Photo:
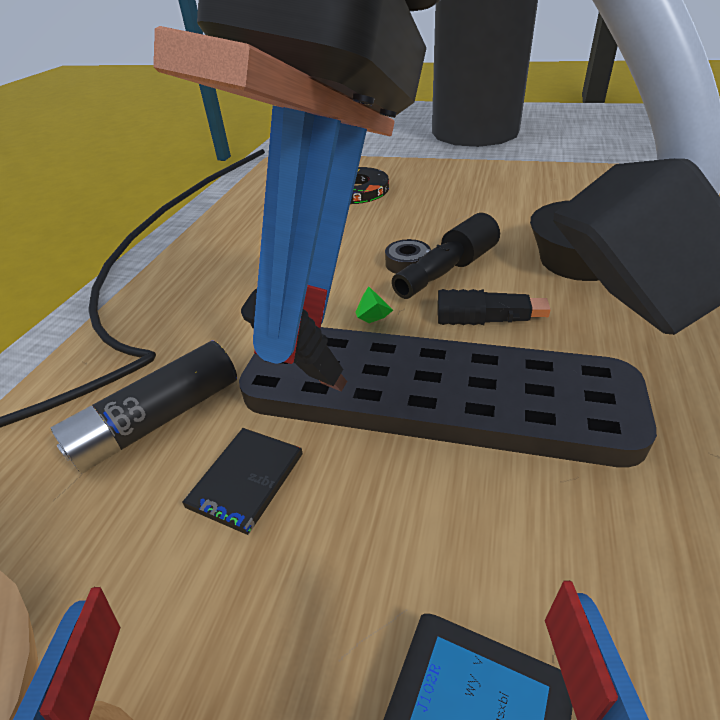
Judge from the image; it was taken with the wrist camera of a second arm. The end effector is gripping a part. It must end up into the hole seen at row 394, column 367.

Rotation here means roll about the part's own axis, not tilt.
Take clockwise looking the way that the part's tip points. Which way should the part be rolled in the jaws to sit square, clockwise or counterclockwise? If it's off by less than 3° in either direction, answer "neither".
Counterclockwise

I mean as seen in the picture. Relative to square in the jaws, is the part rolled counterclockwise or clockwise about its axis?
Clockwise

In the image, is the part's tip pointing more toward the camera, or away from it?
Away
